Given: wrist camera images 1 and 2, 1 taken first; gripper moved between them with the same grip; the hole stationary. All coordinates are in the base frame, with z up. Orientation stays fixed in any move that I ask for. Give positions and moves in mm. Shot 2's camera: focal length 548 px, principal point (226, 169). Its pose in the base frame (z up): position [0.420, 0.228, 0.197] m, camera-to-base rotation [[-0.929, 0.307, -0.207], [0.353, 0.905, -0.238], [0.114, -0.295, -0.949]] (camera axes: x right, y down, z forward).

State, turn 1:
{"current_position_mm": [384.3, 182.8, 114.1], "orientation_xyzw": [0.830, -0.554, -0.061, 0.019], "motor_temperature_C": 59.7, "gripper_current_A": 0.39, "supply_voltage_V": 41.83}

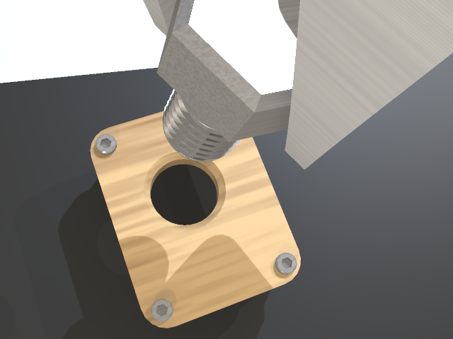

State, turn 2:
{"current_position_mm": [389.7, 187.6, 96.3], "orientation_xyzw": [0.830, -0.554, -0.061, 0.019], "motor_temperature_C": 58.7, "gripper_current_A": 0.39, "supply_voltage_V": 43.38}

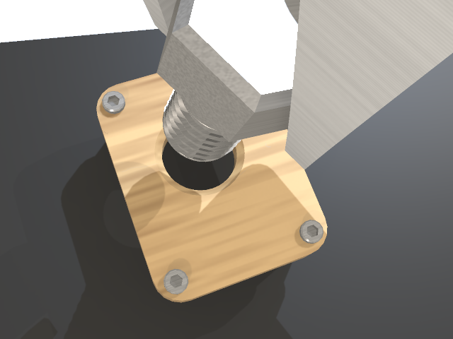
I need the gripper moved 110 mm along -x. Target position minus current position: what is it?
[-110.0, 0.0, 0.0]
